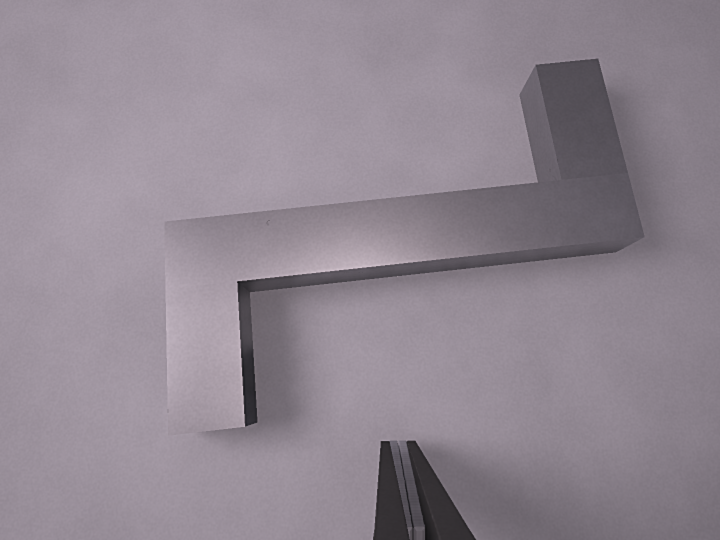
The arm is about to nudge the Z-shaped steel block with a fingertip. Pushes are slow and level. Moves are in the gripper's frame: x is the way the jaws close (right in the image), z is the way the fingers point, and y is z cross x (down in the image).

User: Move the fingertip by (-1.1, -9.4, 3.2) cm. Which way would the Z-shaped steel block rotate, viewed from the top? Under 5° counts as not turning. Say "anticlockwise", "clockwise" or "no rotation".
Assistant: clockwise

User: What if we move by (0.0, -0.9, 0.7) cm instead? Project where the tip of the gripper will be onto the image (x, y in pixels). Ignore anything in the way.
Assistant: (396, 415)
